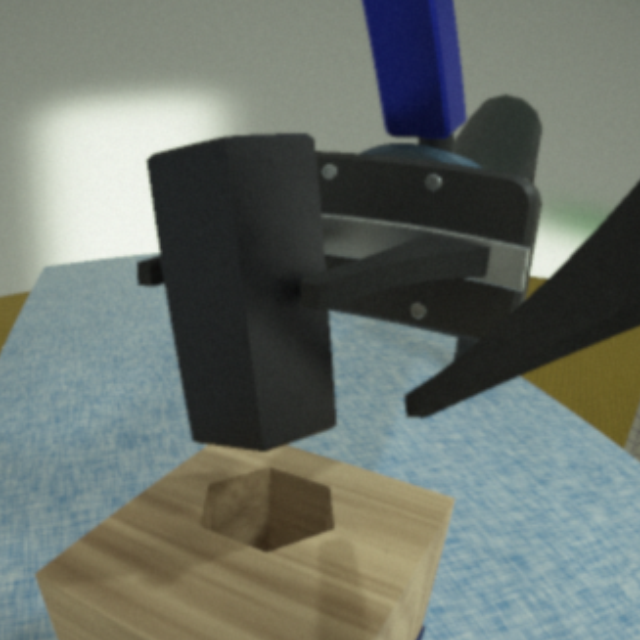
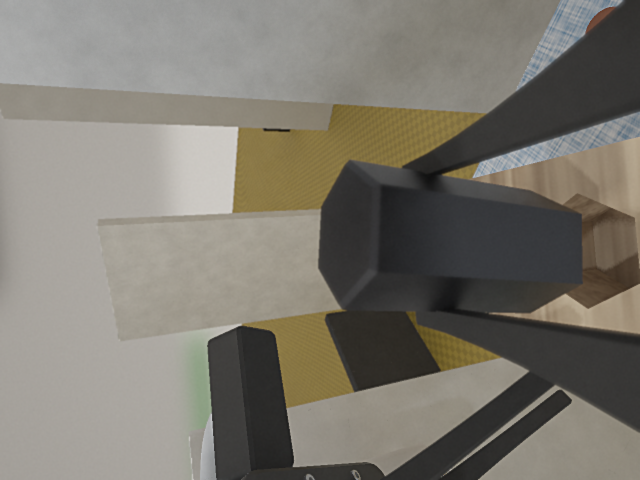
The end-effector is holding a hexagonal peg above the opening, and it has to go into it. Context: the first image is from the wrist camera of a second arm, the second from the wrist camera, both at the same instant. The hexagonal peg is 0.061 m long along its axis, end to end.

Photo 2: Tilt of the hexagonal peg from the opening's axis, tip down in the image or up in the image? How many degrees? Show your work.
Tip at (533, 251)
50 mm back along its center line: (382, 236)
If it were straight, that would be at (383, 267)
The difference has a component of 30.5 px up in the image
At about 4.11 px/mm, that's 30.5 / 4.11 = 7.4 mm
Its back end leans asin(7.4 / 50) = 9° that way, so its tip points down in the image
=> Down, 9°
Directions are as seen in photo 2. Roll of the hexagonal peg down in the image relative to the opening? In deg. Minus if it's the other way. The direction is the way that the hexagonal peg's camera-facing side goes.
-1
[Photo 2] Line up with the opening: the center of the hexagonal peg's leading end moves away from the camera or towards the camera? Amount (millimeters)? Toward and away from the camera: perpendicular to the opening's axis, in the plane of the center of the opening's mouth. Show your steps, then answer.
Photo 2: tip at (533, 251), opening at (582, 250)
Photo 1: tip at (265, 421), opening at (268, 505)
Let g be the gap along the axis, d the offset away from photo 2's camera, and s the offset downward in photo 2
s ≈ -1.6 mm
In photo 2 it looks 11.9 mm out along the axis: 0.58 g + 0.81 d + 0.01 s = 11.9
In photo 1 it looks 18.9 mm out along the axis: 0.82 g - 0.52 d - 0.25 s = 18.9
Solving: g = 21.9 mm, d = -1.0 mm
=> Away, 1.0 mm
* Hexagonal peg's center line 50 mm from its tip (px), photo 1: (237, 197)
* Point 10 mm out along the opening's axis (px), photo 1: (268, 470)
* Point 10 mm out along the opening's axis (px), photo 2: (559, 253)
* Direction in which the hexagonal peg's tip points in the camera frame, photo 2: [0.93, 0.09, 0.36]
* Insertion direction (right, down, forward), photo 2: [0.93, -0.06, 0.37]
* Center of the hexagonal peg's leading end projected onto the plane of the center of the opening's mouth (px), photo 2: (585, 245)
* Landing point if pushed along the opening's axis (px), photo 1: (264, 501)
